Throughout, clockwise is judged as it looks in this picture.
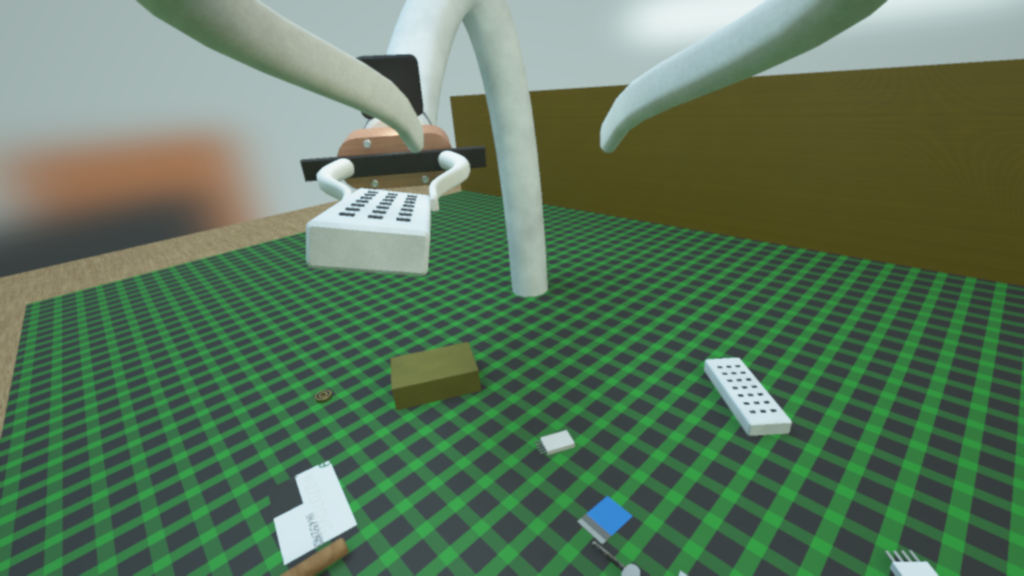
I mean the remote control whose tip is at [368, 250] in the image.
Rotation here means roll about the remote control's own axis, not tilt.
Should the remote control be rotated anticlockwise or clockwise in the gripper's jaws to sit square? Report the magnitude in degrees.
Anticlockwise, 11°

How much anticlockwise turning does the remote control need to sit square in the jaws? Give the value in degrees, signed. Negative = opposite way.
11
